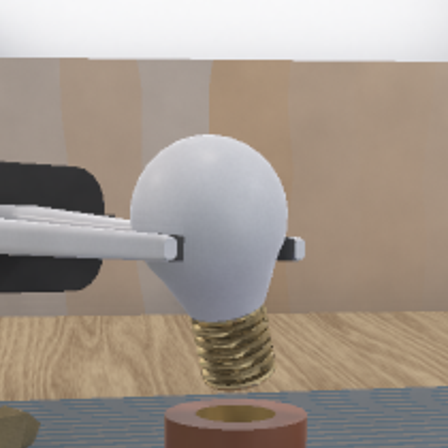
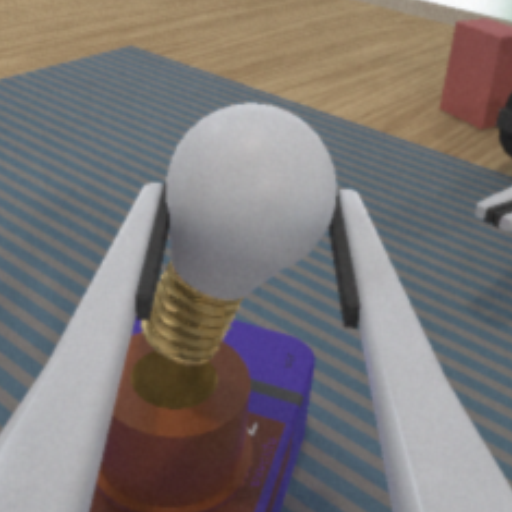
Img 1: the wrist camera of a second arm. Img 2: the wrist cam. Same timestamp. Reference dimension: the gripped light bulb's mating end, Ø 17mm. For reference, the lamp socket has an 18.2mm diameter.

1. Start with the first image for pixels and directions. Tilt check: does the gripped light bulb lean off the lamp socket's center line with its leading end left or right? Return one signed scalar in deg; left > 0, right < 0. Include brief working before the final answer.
Leading end at (239, 374)
50 mm back along its center line: (196, 154)
If it were straight, that would be at (241, 140)
The difference has a component of 43.9 px left
At about 4.86 px/mm, that's 43.9 / 4.86 = 9.0 mm
Its rear end leans asin(9.0 / 50) = 10° that way, so its leading end points right
So: -10

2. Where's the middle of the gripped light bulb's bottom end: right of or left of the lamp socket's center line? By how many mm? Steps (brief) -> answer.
Leading end at (239, 374), lamp socket at (235, 413)
Gap along the axis ≈ 9.1 mm
Pushed straight in, it lands at (239, 414)
Its miss has a component of 3.7 px right
Scale that way ≈ 4.47 px/mm
Offset = 3.7 / 4.47 = 0.8 mm
So: 0.8 mm right

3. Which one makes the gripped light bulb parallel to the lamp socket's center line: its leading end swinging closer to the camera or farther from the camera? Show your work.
If it were straight, the gripped light bulb would be seen about 79° from end-on
It's seen about 64° from end-on
Its rear end leans 79 - 64 = 15° closer to the camera, so its leading end points farther from the camera
So: closer

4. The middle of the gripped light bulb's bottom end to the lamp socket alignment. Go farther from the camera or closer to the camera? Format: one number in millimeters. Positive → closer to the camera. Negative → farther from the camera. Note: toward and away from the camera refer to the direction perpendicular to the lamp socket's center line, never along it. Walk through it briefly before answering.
The first image: leading end at (239, 374), lamp socket at (235, 413)
The second image: leading end at (177, 337), lamp socket at (174, 377)
Let g be the gap along the axis, d the offset away from the first image's camera, and s the offset to the right in the first image
s ≈ 0.8 mm
In the first image it looks 8.7 mm out along the axis: 0.98 g + 0.22 d = 8.7
In the second image it looks 0.1 mm across the axis (right is positive): -0.77 d - 0.63 s = 0.1
Solving: g = 9.1 mm, d = -0.8 mm
So: -0.8
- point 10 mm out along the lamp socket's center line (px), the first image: (236, 369)
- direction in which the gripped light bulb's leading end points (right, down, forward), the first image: [0.18, 0.84, 0.51]
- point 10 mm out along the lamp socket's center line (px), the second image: (177, 337)
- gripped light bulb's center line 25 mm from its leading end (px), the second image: (226, 238)
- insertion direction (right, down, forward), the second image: [-0.08, 0.93, 0.35]
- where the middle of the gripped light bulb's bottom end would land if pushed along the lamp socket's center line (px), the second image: (175, 373)

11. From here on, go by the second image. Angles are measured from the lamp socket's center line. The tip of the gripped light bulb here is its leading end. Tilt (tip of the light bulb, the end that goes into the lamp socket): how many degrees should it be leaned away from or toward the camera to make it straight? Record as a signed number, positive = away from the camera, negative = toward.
2°
